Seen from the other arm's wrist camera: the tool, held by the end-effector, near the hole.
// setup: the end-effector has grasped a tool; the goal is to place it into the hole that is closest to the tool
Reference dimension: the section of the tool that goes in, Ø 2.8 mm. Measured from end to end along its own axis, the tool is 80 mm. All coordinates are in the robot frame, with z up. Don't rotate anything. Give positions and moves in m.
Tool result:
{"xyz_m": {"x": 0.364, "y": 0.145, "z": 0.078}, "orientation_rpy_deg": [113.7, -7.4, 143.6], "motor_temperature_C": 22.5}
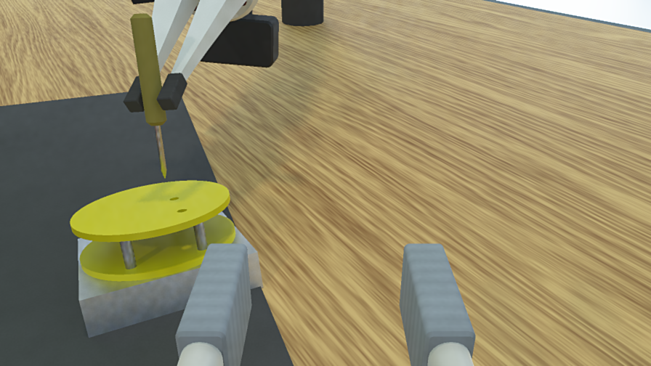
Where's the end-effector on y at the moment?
0.145
